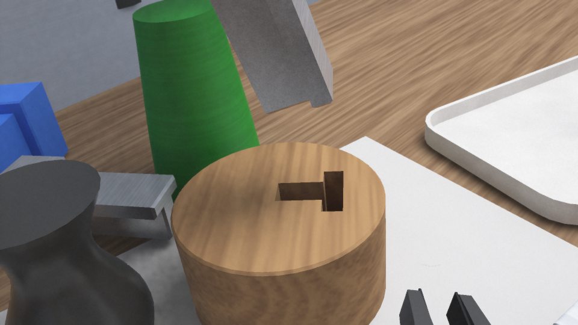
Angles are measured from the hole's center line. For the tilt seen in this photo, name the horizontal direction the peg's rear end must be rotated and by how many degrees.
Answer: Right, 17°

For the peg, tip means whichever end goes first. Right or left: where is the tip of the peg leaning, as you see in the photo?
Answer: right

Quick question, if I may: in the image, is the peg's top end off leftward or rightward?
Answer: It is off 17° leftward.

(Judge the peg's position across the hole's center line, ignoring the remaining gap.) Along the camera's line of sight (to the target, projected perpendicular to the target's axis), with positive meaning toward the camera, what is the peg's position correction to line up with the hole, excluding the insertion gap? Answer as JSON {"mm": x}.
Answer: {"mm": 4}

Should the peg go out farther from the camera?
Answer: No
